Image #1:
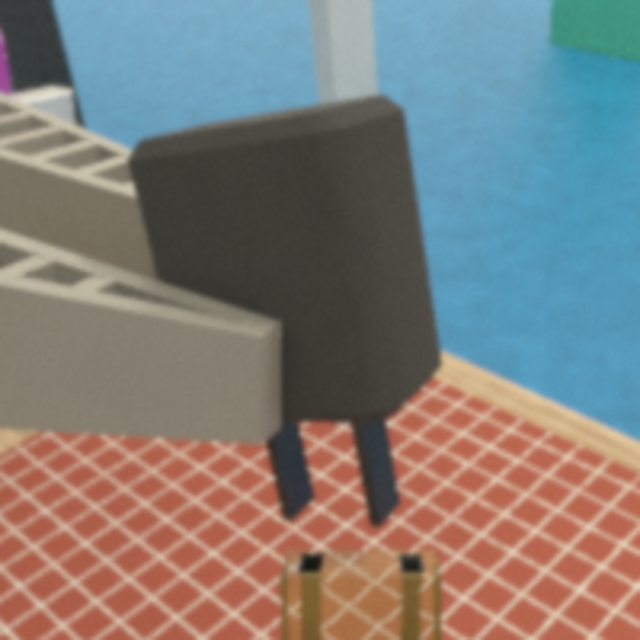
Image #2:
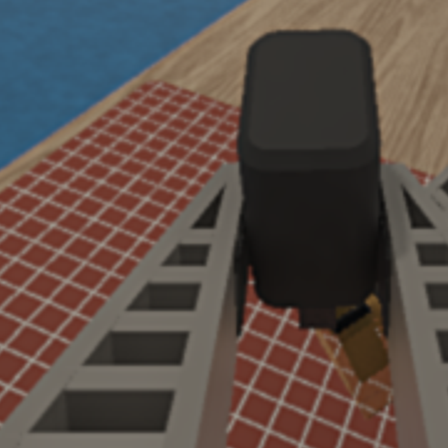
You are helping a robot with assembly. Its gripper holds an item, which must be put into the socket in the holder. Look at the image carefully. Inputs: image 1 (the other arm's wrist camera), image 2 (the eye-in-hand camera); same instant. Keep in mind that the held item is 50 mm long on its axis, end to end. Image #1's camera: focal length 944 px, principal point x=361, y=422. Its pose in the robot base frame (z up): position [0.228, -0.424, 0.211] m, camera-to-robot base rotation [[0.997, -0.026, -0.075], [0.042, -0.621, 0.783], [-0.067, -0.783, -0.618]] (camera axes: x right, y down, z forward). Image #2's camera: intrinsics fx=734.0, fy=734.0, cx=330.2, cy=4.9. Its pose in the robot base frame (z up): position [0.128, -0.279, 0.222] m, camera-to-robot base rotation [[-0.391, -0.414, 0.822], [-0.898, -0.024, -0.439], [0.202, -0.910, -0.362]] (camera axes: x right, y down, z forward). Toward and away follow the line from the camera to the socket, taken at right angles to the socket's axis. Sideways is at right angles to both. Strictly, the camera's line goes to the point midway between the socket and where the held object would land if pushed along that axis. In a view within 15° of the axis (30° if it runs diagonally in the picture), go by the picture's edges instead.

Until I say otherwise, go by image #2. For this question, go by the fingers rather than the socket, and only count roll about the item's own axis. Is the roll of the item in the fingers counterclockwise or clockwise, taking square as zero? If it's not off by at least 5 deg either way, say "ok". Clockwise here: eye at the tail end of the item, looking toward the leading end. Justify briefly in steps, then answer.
Across its leading end, its midline runs from x=299, y=294 to x=334, y=293
Square in the fingers, that would run from x=299, y=294 to x=334, y=293
So it's rolled about 0°
=> ok
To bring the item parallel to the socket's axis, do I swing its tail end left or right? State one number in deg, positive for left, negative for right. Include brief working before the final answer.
Leading end at x=317, y=294
30 mm back along its center line: x=312, y=179
If it were straight, that would be at x=261, y=177
The difference has a component of 45.4 px right
At about 6.41 px/mm, that's 45.4 / 6.41 = 7.1 mm
Its tail end leans asin(7.1 / 30) = 14° that way, so its leading end points left
=> 14
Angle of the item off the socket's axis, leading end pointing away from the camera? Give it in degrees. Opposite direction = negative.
9
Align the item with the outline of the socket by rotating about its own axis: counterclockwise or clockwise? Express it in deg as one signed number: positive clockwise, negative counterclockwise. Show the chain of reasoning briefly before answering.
Across its leading end, its midline runs from x=299, y=294 to x=334, y=293
Matched to the socket, that would run from x=301, y=301 to x=332, y=286
So it's rolled about 27° clockwise
=> -27
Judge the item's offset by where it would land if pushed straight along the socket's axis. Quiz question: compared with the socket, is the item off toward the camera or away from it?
Toward it
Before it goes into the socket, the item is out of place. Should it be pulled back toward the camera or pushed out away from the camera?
Pushed out
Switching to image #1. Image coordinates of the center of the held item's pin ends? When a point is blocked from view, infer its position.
x=342, y=514
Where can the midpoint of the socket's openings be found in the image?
x=361, y=562
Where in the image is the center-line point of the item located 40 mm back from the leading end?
x=279, y=205
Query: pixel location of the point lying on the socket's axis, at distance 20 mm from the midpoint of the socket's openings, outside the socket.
x=361, y=406
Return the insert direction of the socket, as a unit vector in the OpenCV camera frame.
[0.00, 0.99, 0.15]
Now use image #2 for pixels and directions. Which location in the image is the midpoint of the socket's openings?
x=334, y=294
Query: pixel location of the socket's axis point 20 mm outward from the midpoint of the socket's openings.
x=302, y=223
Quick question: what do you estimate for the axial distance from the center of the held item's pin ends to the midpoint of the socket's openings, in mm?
5.6 mm
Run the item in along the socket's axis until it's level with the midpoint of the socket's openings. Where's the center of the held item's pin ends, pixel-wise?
x=326, y=312
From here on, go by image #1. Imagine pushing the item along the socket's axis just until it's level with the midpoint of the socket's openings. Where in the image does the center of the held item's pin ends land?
x=342, y=555
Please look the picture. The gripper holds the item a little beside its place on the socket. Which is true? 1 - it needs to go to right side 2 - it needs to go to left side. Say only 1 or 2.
1
